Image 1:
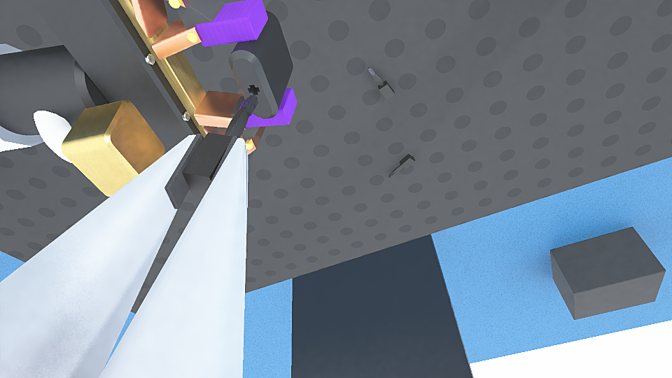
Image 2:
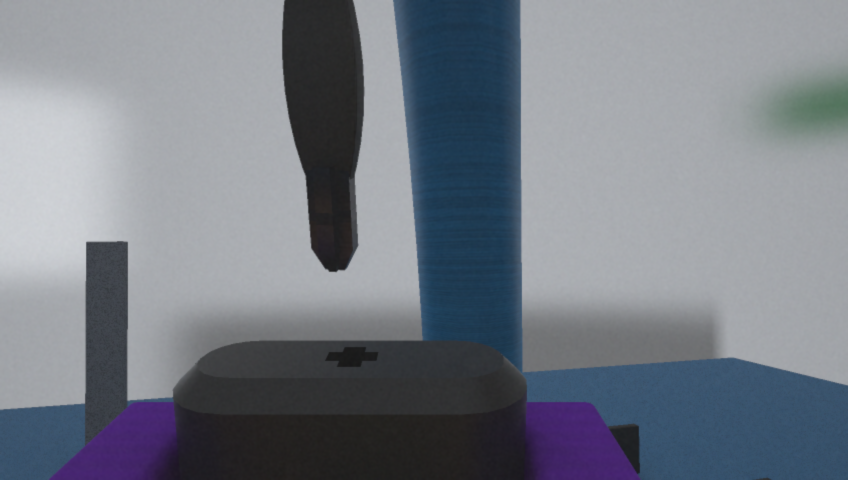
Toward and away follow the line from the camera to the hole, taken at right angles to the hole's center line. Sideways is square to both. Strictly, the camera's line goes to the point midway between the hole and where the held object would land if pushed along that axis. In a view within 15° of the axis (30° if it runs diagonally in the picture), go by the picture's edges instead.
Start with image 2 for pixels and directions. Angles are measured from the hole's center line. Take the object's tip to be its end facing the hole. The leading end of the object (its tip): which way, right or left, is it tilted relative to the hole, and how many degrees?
Right, 1.7°
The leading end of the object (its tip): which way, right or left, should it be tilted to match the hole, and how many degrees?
Left, 1.7°
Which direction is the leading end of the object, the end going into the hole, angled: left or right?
right
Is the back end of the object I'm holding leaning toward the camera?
Yes.
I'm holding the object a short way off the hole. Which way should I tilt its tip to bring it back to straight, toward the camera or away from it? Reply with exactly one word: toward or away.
toward
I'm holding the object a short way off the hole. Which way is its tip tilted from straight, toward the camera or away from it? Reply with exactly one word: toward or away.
away
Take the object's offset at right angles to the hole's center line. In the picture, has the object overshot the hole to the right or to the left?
It has overshot to the left.
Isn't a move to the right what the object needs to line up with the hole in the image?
Yes
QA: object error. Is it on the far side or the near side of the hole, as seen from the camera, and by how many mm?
Far side, 4 mm
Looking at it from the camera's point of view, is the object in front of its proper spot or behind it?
behind
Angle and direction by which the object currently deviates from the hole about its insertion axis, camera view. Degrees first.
11.3° clockwise
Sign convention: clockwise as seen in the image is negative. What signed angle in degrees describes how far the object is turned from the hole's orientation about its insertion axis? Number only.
-11.3
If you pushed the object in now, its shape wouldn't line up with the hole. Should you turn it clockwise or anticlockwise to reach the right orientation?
Turn it anticlockwise.
